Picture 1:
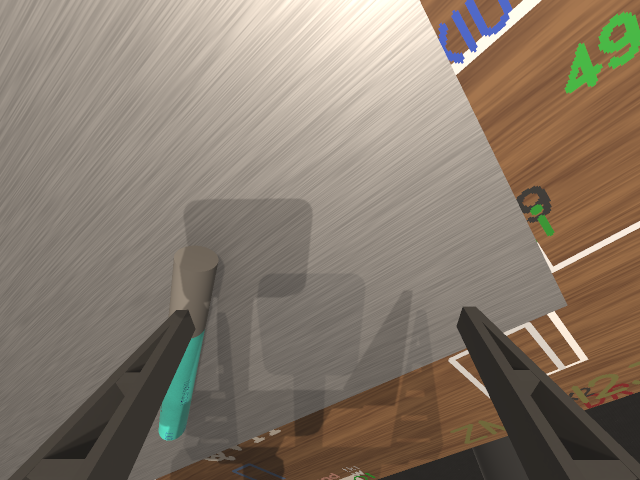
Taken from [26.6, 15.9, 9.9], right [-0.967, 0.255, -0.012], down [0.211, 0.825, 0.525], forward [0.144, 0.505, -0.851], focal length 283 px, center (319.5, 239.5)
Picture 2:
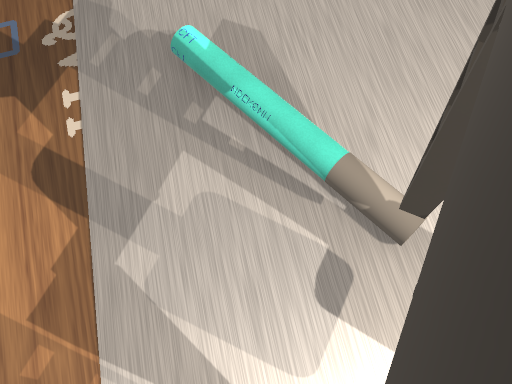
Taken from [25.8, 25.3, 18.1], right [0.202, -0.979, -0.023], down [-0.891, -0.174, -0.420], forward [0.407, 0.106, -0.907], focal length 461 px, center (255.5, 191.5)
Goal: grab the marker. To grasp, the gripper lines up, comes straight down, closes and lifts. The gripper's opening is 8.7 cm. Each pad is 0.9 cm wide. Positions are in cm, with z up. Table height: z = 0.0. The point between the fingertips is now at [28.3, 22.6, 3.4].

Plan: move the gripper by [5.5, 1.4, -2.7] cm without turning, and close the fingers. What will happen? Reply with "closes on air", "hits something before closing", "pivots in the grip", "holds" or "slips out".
holds

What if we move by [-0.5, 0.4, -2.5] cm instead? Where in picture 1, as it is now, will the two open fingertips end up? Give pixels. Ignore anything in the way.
[231, 278] and [446, 275]

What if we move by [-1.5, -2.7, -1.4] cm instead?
[210, 220] and [490, 214]
